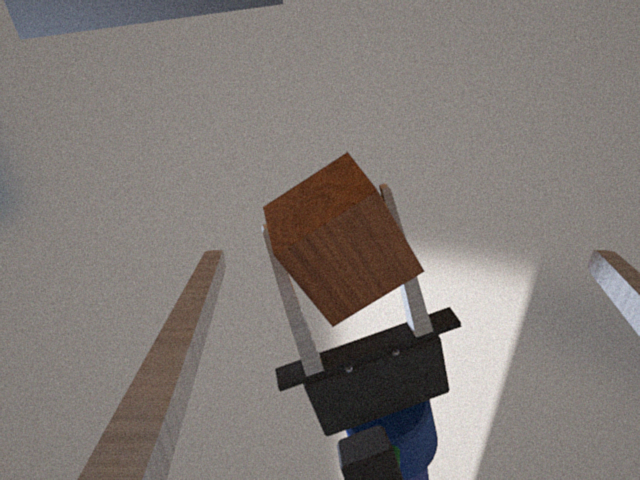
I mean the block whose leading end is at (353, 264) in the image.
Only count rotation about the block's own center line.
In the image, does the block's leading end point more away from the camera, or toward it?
toward
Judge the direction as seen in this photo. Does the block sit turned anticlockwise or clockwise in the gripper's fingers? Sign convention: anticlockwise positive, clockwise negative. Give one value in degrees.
16
